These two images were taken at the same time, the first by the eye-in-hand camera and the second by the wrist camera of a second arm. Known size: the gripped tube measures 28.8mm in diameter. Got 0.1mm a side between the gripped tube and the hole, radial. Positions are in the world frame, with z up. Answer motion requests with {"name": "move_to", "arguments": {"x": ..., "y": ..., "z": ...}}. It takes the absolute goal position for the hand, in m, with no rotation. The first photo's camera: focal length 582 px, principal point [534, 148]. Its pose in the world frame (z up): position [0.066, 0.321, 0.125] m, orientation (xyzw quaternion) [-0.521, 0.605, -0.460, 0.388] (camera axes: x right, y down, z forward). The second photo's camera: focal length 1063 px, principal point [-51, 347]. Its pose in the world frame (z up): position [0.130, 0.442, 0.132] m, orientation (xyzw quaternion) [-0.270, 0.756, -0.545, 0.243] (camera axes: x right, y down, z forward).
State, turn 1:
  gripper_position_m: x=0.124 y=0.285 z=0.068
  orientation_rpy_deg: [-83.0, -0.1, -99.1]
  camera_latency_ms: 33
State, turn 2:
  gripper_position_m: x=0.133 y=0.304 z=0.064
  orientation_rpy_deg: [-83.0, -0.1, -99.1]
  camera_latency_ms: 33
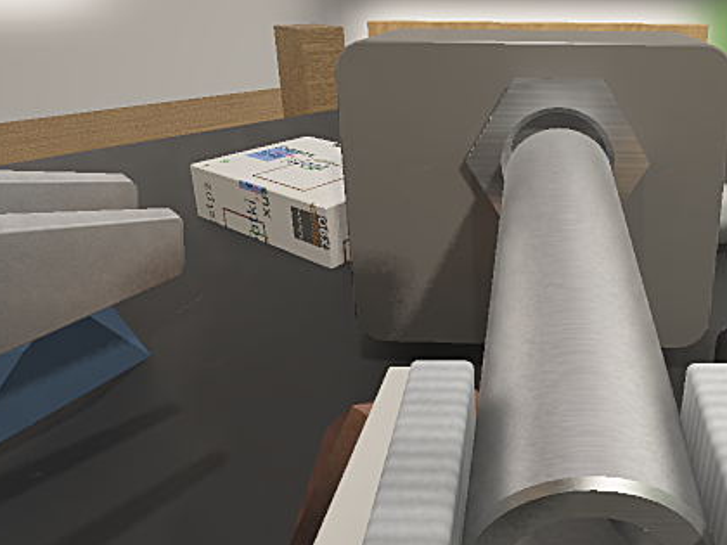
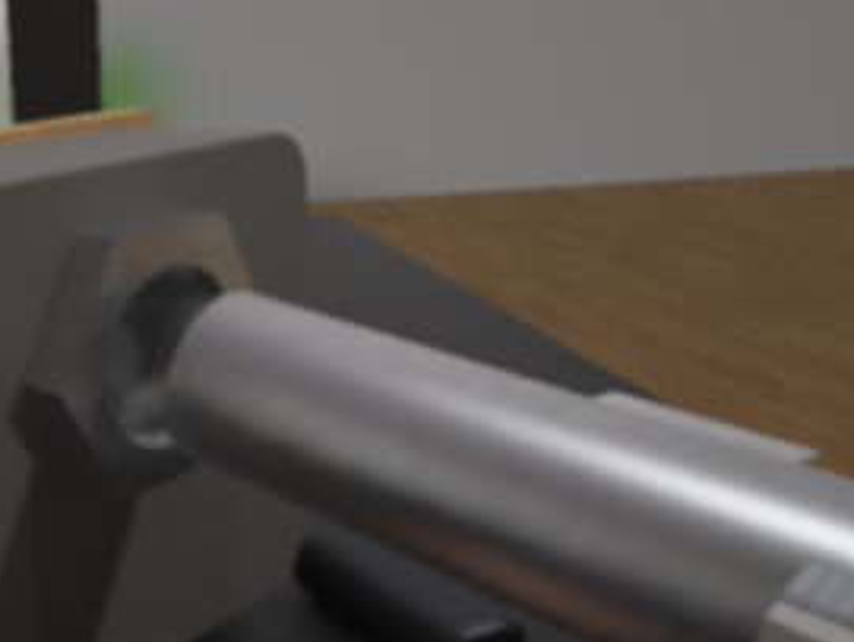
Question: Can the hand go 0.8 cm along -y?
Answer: {"name": "move_to", "arguments": {"x": 0.133, "y": 0.296, "z": 0.064}}
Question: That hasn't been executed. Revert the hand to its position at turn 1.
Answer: {"name": "move_to", "arguments": {"x": 0.124, "y": 0.285, "z": 0.068}}
